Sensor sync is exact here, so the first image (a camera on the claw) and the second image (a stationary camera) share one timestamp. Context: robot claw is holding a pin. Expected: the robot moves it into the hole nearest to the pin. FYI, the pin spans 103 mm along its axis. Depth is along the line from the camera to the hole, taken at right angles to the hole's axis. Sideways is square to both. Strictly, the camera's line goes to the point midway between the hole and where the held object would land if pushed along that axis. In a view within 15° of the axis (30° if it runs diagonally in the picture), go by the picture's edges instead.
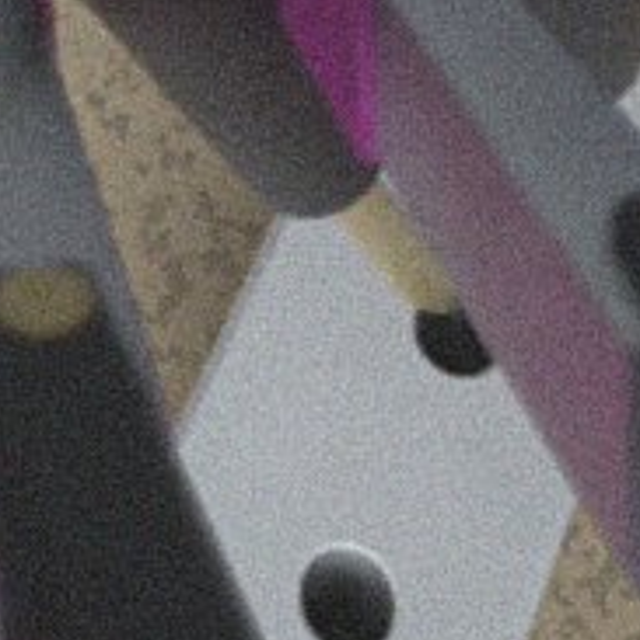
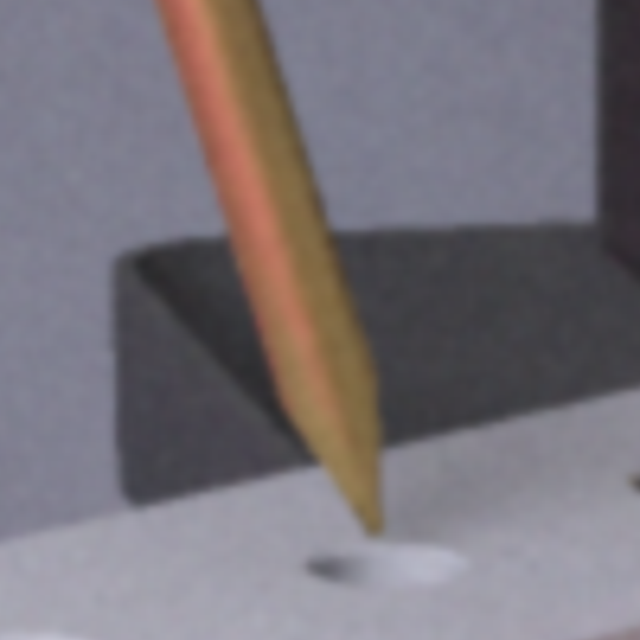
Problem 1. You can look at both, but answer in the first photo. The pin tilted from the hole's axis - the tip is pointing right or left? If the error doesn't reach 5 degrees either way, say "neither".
Right
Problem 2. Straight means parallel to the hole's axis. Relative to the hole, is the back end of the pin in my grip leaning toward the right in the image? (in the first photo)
No
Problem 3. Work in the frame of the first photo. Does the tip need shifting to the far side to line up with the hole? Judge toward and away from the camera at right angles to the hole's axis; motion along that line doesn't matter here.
No
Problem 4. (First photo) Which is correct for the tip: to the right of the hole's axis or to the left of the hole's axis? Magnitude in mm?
Left, 1.5 mm
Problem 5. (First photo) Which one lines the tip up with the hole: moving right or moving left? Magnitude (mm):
Right, 1.5 mm
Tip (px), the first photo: (446, 308)
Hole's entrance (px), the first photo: (458, 328)
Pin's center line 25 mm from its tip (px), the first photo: (368, 211)
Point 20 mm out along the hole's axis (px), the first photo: (476, 266)
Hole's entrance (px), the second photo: (387, 565)
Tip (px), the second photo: (376, 534)
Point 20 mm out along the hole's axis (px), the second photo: (384, 192)
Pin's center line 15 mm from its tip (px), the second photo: (290, 264)
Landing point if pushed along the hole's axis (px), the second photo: (376, 557)
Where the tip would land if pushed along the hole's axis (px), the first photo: (445, 312)
